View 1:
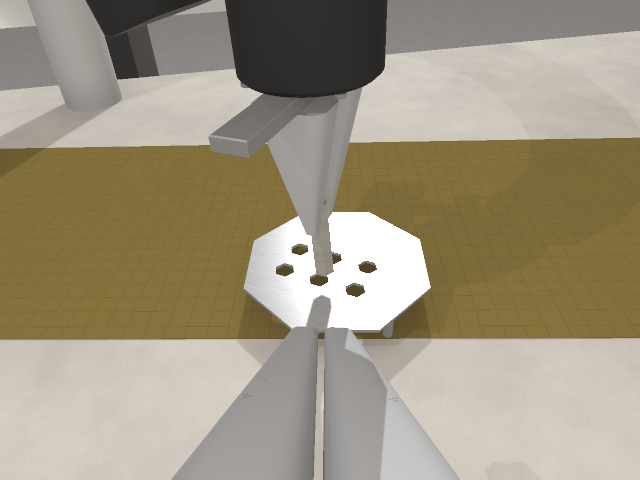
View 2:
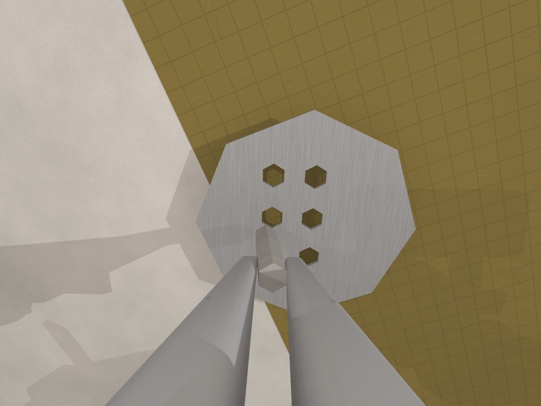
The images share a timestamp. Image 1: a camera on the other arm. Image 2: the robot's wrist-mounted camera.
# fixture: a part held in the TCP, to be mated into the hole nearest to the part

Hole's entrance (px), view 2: [272, 217]

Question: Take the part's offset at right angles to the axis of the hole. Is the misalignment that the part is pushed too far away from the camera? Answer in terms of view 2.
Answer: Yes

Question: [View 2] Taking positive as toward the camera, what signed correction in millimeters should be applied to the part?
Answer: +5 mm
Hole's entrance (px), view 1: [319, 279]
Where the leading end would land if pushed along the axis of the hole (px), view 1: [325, 284]

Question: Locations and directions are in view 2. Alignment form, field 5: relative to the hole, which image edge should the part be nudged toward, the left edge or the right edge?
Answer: Right edge

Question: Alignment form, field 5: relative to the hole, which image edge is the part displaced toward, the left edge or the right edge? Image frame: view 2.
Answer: Left edge
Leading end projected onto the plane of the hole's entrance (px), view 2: [266, 226]
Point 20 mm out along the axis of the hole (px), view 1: [317, 250]
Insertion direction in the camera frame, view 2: [0.02, -0.34, 0.94]
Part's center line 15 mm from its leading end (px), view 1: [321, 245]

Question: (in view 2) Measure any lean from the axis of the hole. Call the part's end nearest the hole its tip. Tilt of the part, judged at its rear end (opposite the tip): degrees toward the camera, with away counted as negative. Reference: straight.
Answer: 6.8°

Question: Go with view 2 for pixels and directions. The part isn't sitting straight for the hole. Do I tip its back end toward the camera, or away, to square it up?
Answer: Away
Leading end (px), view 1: [324, 270]
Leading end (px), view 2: [265, 236]

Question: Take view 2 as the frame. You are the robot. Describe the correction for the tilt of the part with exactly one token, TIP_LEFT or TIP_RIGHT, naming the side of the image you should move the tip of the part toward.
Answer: TIP_RIGHT
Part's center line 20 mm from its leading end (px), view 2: [268, 253]

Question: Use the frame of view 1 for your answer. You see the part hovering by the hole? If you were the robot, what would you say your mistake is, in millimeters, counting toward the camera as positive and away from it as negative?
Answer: +4 mm

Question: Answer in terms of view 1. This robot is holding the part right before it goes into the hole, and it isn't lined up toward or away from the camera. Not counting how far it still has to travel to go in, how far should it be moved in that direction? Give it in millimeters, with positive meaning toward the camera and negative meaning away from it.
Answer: -4 mm
